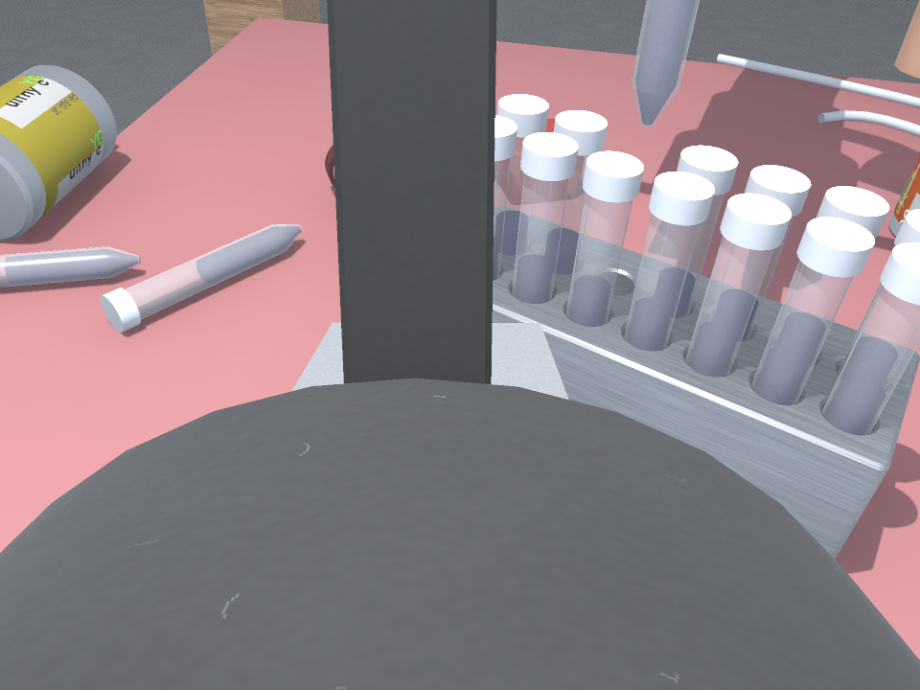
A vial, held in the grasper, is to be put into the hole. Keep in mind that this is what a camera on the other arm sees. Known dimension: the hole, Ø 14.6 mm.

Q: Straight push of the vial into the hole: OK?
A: Yes. It's lined up and straight, so guide it straight in.
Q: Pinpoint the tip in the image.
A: (646, 125)
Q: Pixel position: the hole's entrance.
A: (613, 281)
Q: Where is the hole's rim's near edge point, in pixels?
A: (611, 293)
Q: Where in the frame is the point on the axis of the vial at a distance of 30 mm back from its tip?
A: (668, 22)
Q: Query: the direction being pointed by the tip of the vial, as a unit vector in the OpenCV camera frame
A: [-0.04, 0.77, 0.64]
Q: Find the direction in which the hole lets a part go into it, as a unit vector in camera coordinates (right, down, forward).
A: [-0.04, 0.77, 0.64]
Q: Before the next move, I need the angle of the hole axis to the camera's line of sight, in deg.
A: 56 deg
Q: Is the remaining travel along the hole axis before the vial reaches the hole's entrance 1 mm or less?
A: no
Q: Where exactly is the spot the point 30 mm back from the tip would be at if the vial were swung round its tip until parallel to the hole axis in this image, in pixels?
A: (668, 22)
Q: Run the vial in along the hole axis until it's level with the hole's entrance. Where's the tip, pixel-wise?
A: (614, 281)
